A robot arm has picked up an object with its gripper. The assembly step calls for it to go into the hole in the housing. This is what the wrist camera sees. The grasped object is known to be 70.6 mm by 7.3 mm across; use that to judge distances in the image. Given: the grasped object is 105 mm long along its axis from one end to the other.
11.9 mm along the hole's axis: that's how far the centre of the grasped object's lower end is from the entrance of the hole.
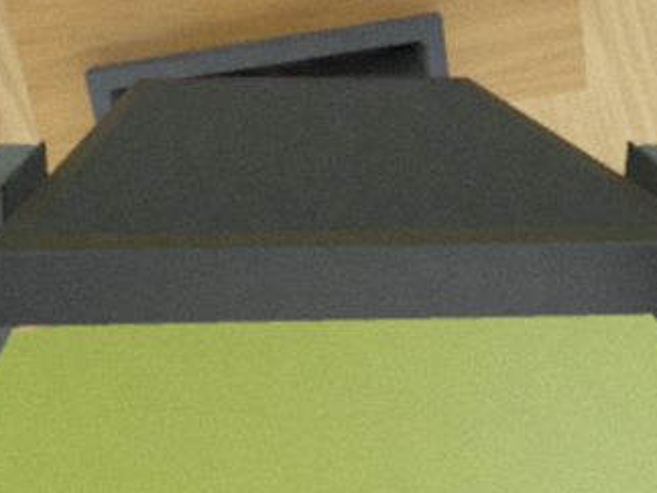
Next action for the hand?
Tilt the object's tail end 2.3° left and 5.4° down in the image, pivoting on its leading end. Twist it 9.2° counterclockwise, as seen from its tail end. Shift the object 7.9 mm left and 0.7 mm down in the image. Then guide it straight in.
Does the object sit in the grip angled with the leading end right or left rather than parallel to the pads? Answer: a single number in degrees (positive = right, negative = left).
-2.3
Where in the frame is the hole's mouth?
(268, 83)
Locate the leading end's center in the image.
(303, 94)
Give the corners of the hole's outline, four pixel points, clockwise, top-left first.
(107, 90), (424, 39), (429, 76), (115, 125)
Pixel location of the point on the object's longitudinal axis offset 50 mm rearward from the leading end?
(319, 148)
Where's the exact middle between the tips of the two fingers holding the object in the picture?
(335, 204)
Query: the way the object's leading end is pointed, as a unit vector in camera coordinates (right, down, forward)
[-0.04, -0.17, 0.99]
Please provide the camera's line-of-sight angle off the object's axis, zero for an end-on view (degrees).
10.1°
